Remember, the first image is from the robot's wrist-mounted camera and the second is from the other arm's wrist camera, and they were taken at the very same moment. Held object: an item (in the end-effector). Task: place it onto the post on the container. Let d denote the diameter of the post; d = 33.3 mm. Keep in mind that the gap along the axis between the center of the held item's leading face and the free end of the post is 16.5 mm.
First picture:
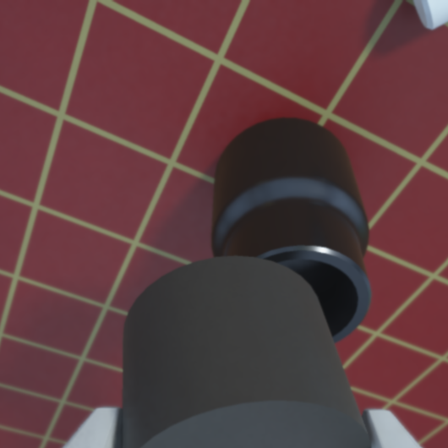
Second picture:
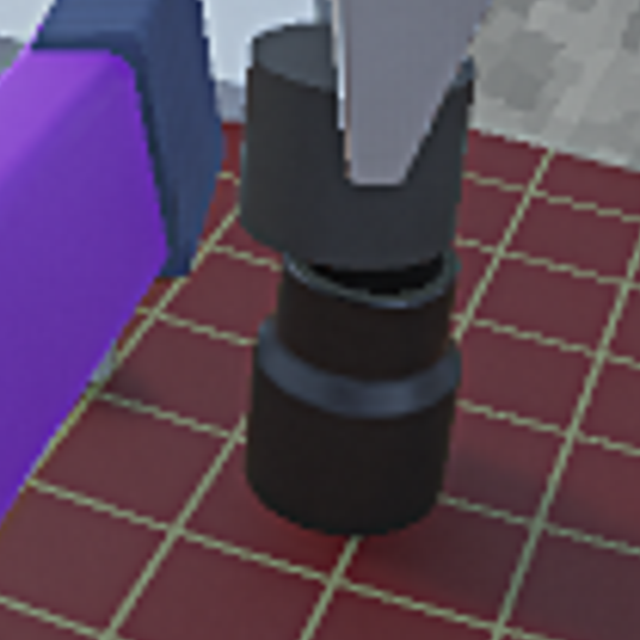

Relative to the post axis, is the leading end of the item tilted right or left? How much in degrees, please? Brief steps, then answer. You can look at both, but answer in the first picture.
Leading end at [223, 333]
20 mm back along its center line: [239, 420]
If it were straight, that would be at [221, 421]
The difference has a component of 17.3 px right
At about 6.04 px/mm, that's 17.3 / 6.04 = 2.9 mm
Its tail end leans asin(2.9 / 20) = 8° that way, so its leading end points left
So: 8 degrees left
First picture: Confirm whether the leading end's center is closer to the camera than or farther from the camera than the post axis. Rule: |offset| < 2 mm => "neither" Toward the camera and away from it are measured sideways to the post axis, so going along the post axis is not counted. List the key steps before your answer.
The first picture: leading end at [223, 333], post at [296, 306]
The second picture: leading end at [346, 222], post at [371, 252]
Let g be the gap along the axis, d the offset away from the first picture's camera, and s the offset to the right in the first picture
s ≈ -15.3 mm
In the first picture it looks 3.5 mm out along the axis: 0.7 g + 0.71 d + 0.06 s = 3.5
In the second picture it looks -5.0 mm across the axis (right is positive): 0.96 d - 0.29 s = -5.0
Solving: g = 16.3 mm, d = -9.8 mm
So: closer
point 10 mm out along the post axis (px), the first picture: [300, 339]
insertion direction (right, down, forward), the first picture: [0.00, -0.69, 0.72]
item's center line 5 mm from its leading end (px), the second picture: [348, 196]
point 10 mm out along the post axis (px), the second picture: [378, 207]
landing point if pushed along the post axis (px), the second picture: [336, 301]
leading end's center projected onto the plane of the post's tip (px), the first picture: [225, 276]
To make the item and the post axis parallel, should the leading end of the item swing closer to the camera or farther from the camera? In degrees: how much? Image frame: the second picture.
8 degrees farther
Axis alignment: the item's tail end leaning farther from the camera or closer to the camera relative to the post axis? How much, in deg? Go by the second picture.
8 degrees farther
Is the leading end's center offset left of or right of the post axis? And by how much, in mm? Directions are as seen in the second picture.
5.2 mm left
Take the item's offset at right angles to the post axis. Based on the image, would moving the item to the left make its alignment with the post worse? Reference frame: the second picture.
Yes
